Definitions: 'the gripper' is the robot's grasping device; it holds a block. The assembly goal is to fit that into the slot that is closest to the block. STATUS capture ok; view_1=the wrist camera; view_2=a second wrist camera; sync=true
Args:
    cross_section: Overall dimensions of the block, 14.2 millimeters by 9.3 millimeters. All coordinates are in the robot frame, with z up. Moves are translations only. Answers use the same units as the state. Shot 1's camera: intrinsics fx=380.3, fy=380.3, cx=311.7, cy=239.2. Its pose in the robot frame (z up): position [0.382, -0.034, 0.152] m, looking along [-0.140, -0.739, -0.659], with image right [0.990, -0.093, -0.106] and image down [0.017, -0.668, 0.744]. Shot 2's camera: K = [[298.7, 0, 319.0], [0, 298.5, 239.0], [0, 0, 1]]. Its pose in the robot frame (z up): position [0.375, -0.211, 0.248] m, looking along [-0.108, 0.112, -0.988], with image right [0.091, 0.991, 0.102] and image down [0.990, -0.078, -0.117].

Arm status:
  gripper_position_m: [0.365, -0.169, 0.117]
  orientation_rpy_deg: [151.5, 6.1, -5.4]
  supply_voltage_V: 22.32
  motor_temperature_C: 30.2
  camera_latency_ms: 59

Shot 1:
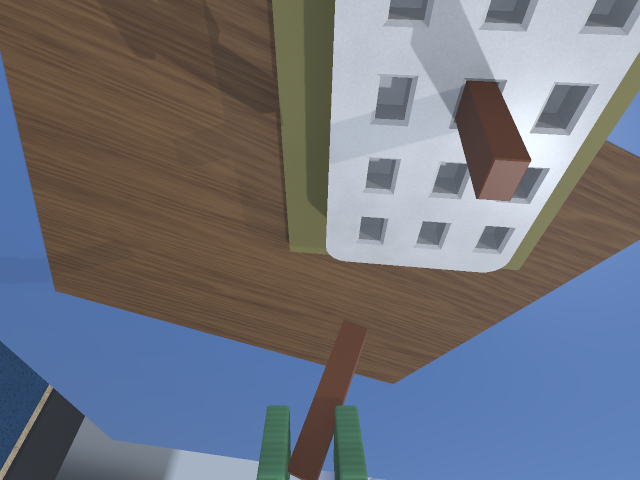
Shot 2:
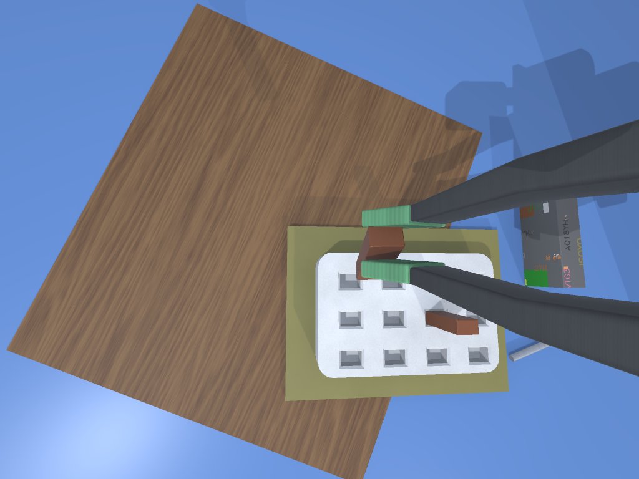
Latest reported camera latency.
59 ms

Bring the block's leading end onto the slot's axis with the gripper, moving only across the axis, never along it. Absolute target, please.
[0.371, -0.169, 0.117]
